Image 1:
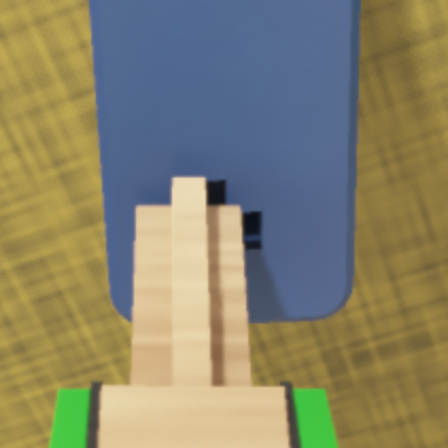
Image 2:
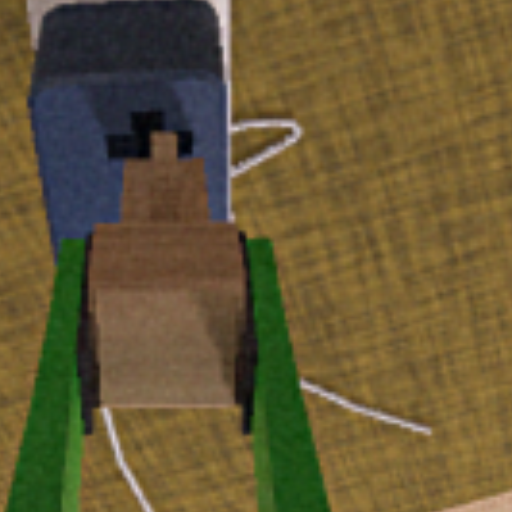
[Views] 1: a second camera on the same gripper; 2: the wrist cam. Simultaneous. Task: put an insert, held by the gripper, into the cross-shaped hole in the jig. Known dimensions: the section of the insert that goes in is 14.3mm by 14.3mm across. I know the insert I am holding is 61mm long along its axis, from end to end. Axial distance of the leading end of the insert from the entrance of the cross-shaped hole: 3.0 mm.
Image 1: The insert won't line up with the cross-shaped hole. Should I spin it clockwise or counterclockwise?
Spin it 3° counterclockwise.
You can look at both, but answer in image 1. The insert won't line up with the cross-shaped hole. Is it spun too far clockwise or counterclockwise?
It's spun 3° too far clockwise.
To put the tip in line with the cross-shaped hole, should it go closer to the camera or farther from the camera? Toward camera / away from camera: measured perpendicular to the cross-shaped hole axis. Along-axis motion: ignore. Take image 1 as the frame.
Farther
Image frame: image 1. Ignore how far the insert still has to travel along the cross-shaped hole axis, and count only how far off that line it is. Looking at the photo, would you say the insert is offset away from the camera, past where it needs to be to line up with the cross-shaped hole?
No
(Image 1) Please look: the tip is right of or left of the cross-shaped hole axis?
Left
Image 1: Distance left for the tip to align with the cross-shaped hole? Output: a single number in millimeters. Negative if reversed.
-2.5
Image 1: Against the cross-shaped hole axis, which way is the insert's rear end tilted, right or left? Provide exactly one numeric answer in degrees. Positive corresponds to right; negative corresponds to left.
-1
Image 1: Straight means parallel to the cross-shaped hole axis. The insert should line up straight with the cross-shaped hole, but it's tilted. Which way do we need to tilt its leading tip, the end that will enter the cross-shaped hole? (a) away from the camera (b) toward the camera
a
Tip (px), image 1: [188, 218]
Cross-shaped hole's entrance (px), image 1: [206, 232]
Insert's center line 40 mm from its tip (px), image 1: [191, 429]
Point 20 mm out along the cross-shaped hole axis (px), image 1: [210, 292]
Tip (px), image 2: [164, 170]
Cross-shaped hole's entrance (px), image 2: [149, 145]
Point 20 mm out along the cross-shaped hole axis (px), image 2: [149, 217]
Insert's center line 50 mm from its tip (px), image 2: [166, 308]
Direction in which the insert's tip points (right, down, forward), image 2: [0.01, -0.51, 0.86]
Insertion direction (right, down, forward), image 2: [0.00, -0.72, 0.69]
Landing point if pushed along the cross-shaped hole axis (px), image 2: [164, 160]
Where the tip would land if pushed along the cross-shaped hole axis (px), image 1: [187, 210]
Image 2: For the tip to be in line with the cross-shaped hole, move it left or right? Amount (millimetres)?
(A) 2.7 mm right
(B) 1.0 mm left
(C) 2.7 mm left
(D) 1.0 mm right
C
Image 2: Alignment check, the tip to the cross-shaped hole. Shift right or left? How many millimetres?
Left, 2.7 mm
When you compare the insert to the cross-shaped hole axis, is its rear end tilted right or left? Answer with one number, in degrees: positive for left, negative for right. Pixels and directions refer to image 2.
0
